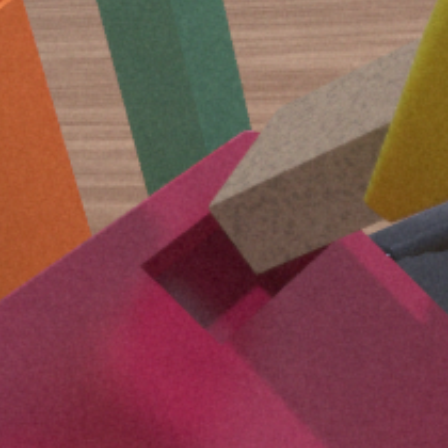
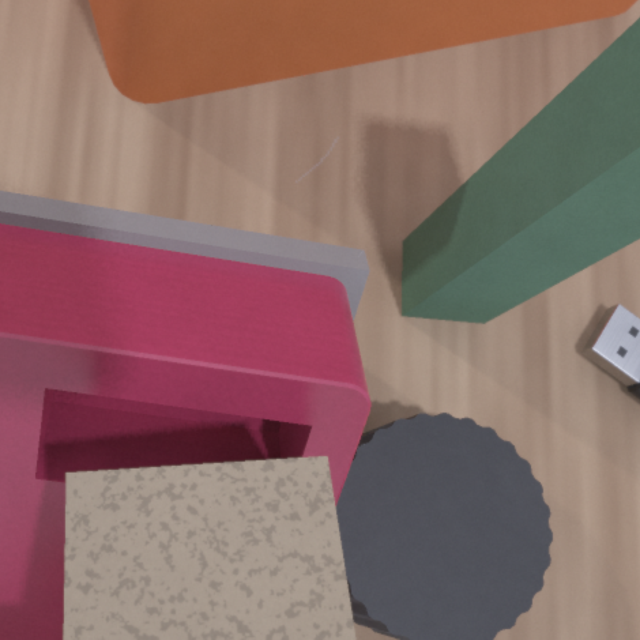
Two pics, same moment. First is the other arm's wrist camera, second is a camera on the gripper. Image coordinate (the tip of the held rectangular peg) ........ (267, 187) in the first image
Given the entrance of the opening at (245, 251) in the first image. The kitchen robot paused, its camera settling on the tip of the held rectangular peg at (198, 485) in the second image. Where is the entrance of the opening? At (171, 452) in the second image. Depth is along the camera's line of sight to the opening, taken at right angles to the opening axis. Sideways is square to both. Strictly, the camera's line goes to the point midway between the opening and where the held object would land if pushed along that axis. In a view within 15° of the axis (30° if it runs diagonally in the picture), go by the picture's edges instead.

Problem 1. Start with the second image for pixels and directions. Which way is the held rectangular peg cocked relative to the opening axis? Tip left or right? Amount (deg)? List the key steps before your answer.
Tip at (198, 485)
10 mm back along its center line: (203, 565)
If it were straight, that would be at (197, 548)
The difference has a component of 7.7 px right
At about 8.73 px/mm, that's 7.7 / 8.73 = 0.9 mm
Its rear end leans asin(0.9 / 10) = 5° that way, so its tip points left
So: 5° left

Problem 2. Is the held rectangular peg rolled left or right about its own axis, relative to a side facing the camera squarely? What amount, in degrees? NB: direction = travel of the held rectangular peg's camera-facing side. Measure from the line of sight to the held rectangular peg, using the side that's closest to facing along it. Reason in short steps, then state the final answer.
Across its tip, its midline runs from (72, 493) to (322, 477)
Square to the camera, that would run from (72, 495) to (322, 476)
So it's rolled about 1° right
So: 1° right

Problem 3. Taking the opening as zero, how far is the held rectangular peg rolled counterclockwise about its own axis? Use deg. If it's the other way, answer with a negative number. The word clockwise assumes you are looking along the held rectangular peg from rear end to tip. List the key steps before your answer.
Across its tip, its midline runs from (72, 493) to (322, 477)
Matched to the opening, that would run from (71, 483) to (317, 487)
So it's rolled about 11° counterclockwise
So: 11

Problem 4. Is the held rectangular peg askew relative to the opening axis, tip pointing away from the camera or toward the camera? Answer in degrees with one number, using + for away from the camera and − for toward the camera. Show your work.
If it were straight, the held rectangular peg would be seen about 44° from end-on
It's seen about 66° from end-on
Its rear end leans 66 - 44 = 22° away from the camera, so its tip points toward the camera
So: -22

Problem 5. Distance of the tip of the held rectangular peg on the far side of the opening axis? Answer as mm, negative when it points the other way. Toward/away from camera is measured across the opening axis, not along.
-3.5

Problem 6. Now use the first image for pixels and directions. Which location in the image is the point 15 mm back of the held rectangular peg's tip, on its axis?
(349, 149)

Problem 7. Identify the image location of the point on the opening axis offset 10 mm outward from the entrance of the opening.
(278, 213)

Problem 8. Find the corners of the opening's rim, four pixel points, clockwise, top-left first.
(139, 265), (266, 169), (336, 239), (220, 345)

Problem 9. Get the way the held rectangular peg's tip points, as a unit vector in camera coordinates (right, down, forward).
[-0.83, 0.32, 0.46]

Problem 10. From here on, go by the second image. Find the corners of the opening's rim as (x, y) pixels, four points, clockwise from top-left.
(44, 387), (312, 425), (285, 511), (35, 478)

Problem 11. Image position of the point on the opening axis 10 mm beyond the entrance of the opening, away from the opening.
(168, 507)

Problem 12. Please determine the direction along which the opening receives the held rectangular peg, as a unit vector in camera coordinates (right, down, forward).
[-0.01, -0.56, 0.83]

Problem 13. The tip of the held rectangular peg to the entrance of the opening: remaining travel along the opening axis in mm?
9.6 mm

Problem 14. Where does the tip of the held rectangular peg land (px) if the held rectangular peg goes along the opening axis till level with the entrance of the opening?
(199, 433)

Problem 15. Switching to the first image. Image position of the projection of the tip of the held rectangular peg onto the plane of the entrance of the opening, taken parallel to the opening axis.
(236, 224)

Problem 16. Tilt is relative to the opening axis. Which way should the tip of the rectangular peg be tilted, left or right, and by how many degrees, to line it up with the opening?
Right, 21 degrees
